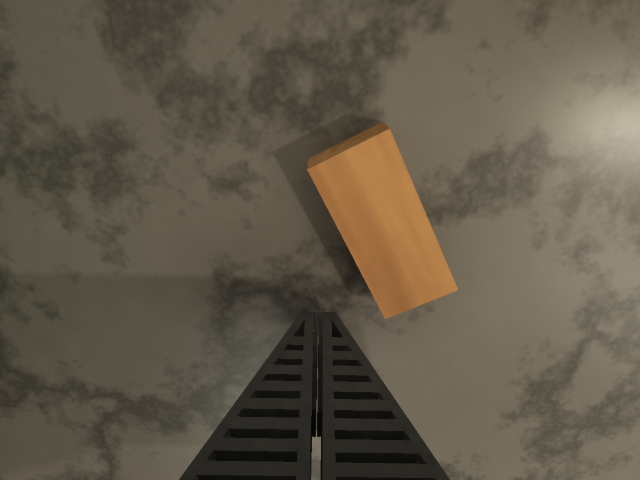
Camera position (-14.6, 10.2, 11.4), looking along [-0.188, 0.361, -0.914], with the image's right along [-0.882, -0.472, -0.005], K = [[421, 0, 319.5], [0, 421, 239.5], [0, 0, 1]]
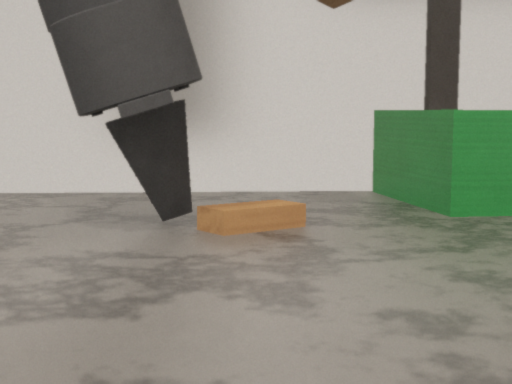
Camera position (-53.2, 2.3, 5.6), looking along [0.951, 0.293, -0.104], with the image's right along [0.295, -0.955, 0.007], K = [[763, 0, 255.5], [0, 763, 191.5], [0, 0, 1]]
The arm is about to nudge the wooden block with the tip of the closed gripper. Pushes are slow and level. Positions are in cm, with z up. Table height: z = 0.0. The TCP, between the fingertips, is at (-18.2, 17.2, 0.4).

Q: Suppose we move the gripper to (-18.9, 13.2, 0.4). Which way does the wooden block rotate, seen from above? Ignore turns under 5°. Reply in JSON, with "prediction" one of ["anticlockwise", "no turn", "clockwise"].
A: {"prediction": "anticlockwise"}

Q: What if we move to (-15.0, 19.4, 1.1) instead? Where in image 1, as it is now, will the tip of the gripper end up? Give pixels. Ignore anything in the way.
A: (190, 352)

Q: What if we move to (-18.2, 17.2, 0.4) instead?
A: (319, 326)

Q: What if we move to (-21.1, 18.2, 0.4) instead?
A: (380, 383)
